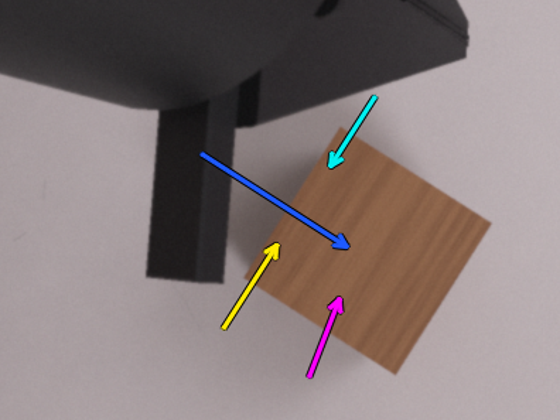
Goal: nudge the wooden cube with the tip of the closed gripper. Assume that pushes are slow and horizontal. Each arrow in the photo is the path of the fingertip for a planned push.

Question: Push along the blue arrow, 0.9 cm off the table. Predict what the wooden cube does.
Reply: It slides along with almost no turn.

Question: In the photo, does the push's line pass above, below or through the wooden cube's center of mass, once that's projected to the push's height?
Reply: Through it

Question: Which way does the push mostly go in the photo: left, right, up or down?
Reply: right

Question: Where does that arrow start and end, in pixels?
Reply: From (202, 154) to (346, 246)
